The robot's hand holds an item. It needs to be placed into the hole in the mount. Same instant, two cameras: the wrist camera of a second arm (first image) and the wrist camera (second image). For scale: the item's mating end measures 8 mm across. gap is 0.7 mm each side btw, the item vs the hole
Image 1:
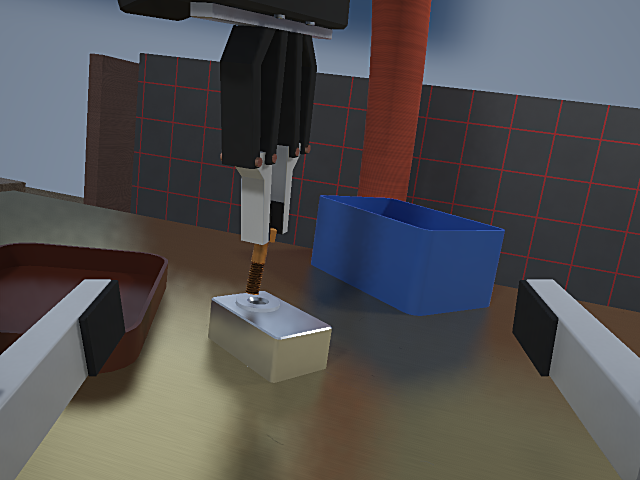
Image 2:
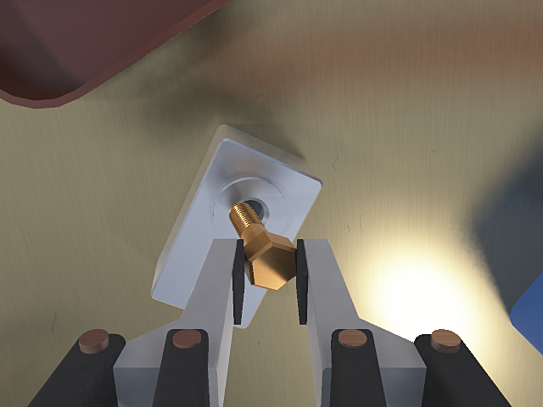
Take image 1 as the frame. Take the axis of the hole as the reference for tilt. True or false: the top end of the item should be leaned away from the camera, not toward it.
False
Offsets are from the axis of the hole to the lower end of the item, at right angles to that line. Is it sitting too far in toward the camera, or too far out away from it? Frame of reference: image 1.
Too far in toward the camera
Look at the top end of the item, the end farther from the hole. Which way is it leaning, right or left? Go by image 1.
Right
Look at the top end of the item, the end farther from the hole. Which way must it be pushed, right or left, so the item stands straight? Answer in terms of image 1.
Left
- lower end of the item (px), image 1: (251, 293)
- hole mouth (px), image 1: (258, 300)
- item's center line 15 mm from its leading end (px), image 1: (257, 266)
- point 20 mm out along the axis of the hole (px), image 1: (262, 266)
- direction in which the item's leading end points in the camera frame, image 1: [-0.20, 0.98, 0.06]
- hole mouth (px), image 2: (250, 214)
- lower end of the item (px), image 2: (240, 213)
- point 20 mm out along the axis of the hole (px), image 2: (256, 240)
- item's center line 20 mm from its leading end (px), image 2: (256, 239)
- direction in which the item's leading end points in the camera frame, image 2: [-0.28, -0.34, 0.90]
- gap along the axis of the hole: 4.6 mm
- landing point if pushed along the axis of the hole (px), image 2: (239, 208)
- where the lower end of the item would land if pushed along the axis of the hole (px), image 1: (251, 301)
